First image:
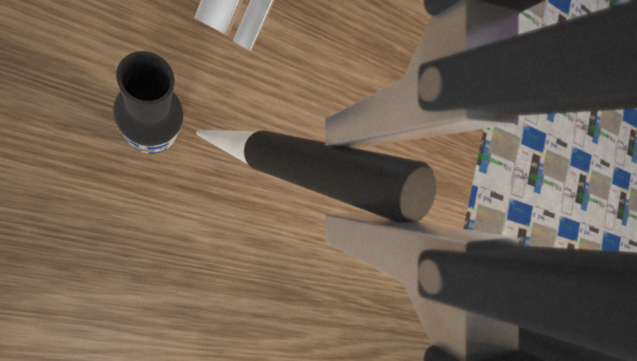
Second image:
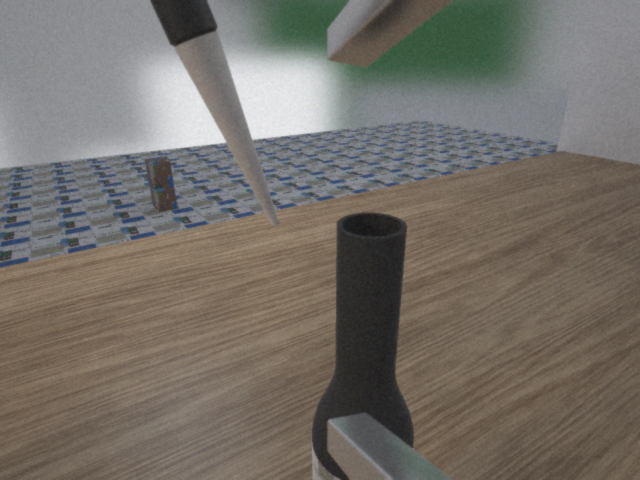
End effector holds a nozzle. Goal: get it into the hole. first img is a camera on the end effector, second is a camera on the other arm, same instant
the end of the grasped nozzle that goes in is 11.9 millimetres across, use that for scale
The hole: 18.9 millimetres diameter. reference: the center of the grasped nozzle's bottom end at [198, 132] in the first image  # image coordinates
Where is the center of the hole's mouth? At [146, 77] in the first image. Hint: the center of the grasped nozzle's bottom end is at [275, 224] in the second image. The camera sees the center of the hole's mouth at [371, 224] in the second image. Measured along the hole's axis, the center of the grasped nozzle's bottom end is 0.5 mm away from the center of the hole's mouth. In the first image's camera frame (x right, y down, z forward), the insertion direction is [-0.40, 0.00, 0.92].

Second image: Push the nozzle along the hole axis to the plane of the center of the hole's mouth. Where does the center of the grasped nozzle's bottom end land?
[275, 225]
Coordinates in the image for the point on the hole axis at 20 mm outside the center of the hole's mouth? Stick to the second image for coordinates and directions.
[374, 160]
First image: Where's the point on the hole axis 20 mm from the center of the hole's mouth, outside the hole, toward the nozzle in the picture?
[144, 64]
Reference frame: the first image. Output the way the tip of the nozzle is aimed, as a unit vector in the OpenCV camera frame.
[-0.61, -0.20, 0.77]
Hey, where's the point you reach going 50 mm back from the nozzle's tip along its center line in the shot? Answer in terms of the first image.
[253, 148]
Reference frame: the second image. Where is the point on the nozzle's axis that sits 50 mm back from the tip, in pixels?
[203, 58]
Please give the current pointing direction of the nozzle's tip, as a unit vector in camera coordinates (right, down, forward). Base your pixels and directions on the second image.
[0.33, 0.84, 0.43]
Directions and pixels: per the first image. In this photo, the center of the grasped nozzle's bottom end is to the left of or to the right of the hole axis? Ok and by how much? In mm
right, 20.6 mm
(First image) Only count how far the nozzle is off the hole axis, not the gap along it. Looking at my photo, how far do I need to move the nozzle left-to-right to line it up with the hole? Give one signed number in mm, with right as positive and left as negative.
-20.6 mm
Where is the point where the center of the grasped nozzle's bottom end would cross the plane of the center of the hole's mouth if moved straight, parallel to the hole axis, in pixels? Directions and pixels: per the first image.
[198, 132]
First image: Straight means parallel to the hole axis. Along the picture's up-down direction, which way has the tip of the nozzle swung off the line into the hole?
Upward
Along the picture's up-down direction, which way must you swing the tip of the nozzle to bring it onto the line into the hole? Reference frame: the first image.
Downward
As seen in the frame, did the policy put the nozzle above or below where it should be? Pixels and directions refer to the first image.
Below
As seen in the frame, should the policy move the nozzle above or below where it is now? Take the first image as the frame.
Above
